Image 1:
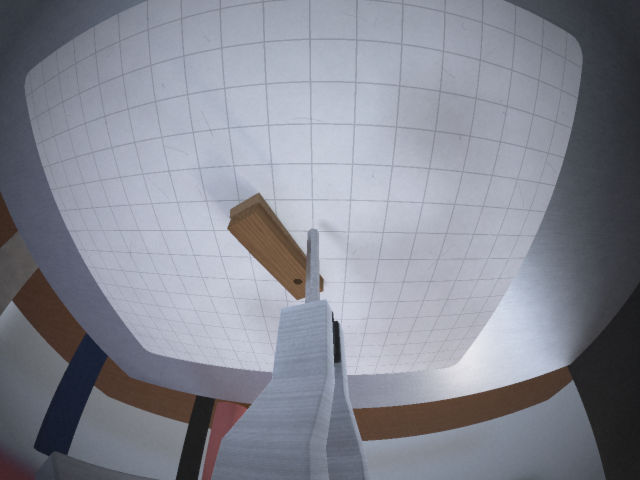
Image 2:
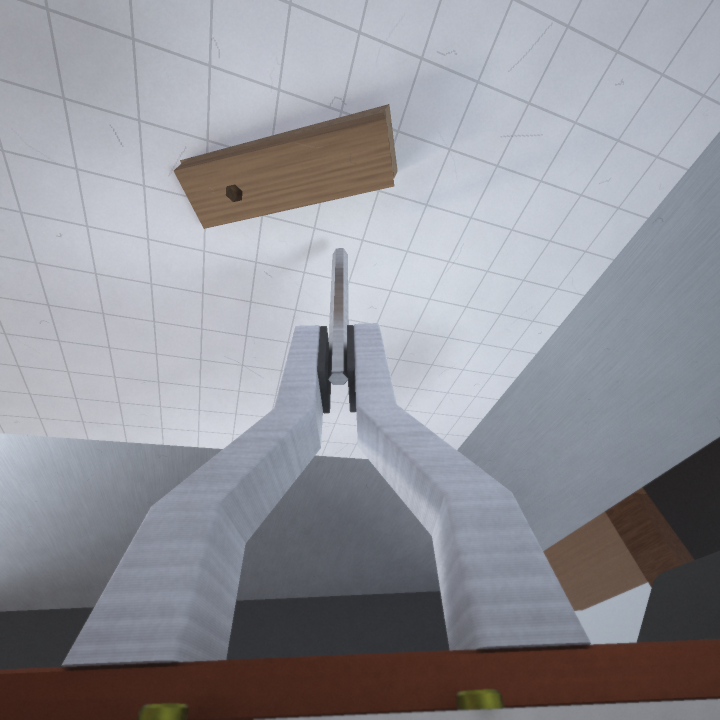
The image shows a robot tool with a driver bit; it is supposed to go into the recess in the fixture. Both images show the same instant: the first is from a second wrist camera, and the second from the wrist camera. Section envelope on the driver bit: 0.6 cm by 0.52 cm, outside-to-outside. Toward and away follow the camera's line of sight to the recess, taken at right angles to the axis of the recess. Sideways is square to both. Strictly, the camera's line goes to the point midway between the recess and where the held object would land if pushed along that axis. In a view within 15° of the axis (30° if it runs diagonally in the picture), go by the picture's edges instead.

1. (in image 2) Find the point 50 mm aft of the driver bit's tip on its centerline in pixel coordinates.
(338, 336)
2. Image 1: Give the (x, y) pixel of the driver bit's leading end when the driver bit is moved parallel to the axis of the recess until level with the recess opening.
(313, 229)
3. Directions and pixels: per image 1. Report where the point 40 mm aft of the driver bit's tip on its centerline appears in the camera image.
(312, 291)
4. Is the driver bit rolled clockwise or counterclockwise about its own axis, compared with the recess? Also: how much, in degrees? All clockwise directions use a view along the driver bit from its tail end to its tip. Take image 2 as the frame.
Clockwise, 10°
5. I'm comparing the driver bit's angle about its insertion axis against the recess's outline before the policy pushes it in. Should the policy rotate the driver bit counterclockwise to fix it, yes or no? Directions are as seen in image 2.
Yes.
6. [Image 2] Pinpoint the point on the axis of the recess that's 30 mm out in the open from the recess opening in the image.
(212, 231)
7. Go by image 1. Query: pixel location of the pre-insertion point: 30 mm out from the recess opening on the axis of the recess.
(295, 321)
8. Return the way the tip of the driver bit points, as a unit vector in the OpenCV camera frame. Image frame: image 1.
[-0.01, -0.64, 0.77]
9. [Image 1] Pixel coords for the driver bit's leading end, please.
(313, 232)
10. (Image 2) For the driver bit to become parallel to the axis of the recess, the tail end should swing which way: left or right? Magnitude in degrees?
0°
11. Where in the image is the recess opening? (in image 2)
(234, 193)
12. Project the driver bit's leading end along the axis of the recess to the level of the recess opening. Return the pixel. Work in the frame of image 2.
(340, 251)
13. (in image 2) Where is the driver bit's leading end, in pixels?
(340, 253)
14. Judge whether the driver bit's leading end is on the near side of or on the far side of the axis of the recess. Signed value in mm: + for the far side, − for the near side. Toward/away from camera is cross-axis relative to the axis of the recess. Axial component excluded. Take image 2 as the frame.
8.7
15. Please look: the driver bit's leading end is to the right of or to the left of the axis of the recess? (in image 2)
Right
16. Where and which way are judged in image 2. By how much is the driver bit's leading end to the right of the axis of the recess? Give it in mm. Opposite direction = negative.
42.1
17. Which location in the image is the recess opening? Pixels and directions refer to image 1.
(297, 281)
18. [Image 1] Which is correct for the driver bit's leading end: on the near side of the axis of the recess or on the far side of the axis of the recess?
Near side
